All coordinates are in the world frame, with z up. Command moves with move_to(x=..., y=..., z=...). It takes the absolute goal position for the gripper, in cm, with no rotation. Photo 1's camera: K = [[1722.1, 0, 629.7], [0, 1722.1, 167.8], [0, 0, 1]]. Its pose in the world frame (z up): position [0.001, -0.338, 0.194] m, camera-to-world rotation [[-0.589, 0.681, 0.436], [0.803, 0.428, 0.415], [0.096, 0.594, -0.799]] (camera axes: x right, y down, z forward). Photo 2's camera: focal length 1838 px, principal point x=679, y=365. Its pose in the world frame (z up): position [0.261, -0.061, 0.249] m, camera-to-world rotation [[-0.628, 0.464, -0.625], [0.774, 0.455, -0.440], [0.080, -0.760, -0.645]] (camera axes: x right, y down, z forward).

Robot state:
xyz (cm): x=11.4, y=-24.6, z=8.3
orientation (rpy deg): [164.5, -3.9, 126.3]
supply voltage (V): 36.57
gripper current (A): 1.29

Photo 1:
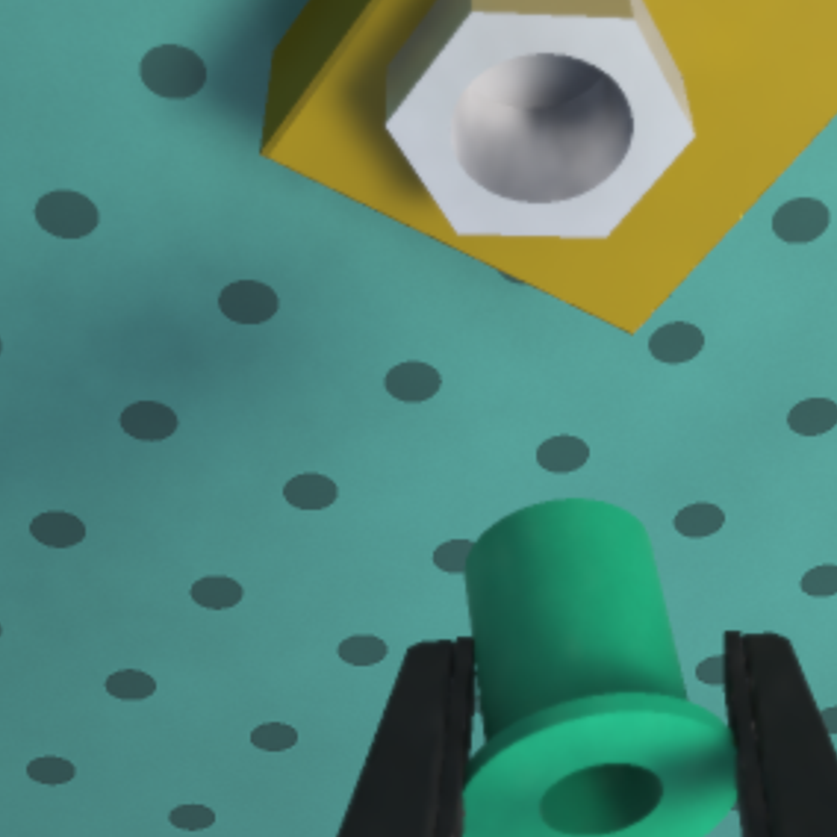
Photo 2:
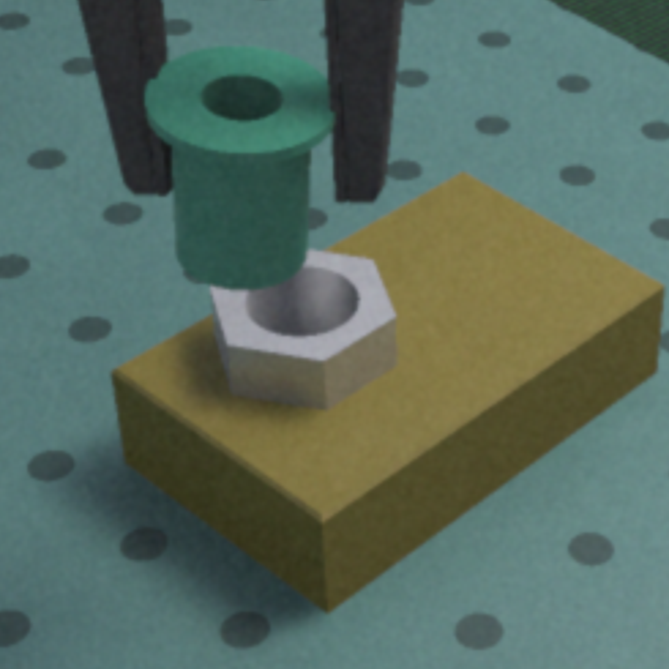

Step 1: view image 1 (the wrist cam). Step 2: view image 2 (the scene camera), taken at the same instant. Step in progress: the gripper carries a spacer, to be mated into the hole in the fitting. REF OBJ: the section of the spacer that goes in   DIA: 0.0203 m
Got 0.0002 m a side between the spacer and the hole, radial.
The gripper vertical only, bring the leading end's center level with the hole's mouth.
move_to(x=11.4, y=-24.6, z=4.8)

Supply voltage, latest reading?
36.57 V

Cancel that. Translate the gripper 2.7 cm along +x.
move_to(x=14.1, y=-24.6, z=8.3)
